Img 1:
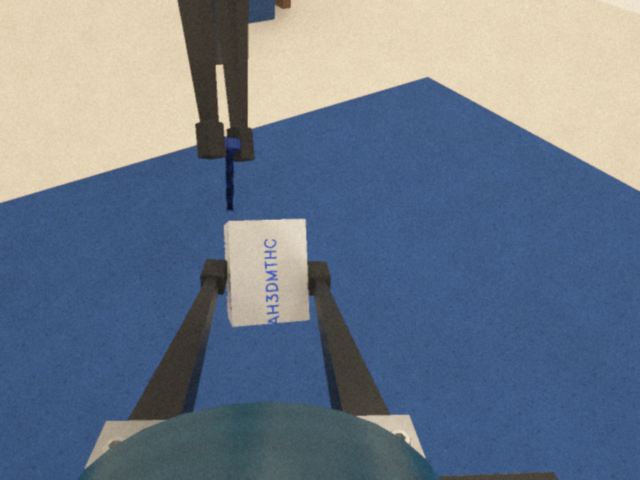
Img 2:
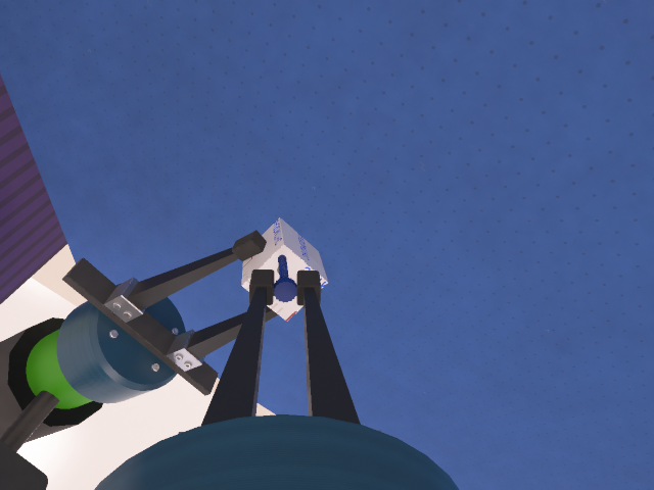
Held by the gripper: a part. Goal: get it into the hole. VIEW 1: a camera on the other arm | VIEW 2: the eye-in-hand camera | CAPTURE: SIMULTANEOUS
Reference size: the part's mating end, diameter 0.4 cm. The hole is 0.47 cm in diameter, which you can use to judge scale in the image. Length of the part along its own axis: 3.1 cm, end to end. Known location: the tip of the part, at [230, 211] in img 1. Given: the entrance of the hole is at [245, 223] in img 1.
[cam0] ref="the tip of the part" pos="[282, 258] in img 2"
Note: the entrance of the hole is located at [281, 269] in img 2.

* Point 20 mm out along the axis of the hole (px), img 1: [243, 176]
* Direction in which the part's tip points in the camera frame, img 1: [0.01, 1.00, 0.02]
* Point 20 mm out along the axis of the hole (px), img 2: [284, 289]
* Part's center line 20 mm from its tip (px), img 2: [284, 279]
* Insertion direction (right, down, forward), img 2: [-0.14, -0.37, 0.92]
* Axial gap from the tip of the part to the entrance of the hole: 5.6 mm
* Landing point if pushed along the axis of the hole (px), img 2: [281, 253]
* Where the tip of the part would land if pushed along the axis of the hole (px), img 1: [230, 224]

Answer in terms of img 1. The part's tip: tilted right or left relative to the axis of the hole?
Left

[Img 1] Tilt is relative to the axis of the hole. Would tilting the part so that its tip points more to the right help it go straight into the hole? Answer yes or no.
yes

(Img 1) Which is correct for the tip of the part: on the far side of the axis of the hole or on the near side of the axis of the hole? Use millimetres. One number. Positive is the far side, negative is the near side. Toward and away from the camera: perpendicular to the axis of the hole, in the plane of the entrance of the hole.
5.4

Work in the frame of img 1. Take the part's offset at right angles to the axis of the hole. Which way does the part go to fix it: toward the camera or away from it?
Toward the camera, 5.4 mm.
